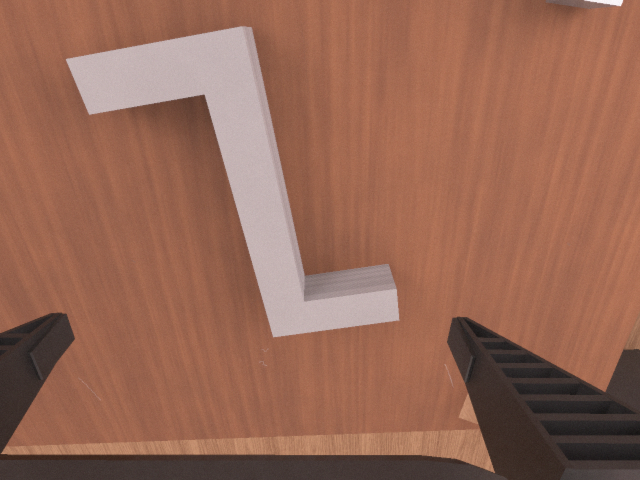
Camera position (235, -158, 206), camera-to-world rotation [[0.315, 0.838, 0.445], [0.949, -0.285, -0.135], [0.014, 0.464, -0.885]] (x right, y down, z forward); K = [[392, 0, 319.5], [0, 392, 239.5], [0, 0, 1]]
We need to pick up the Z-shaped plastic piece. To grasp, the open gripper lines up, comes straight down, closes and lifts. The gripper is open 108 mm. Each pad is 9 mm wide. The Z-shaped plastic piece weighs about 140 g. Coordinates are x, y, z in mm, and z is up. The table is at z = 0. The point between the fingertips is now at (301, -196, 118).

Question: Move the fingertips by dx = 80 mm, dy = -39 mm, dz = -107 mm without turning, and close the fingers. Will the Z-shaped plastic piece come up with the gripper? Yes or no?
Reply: No
